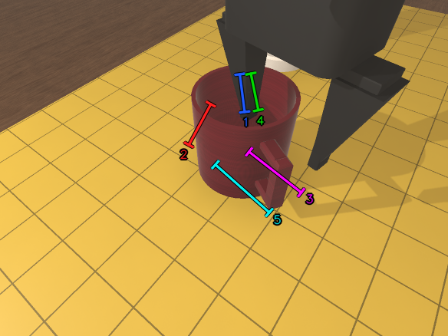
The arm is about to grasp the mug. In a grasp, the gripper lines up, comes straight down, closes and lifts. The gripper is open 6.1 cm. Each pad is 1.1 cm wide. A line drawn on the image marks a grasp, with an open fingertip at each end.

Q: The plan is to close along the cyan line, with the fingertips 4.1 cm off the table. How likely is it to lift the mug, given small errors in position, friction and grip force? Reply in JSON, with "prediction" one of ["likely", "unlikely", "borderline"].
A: {"prediction": "unlikely"}
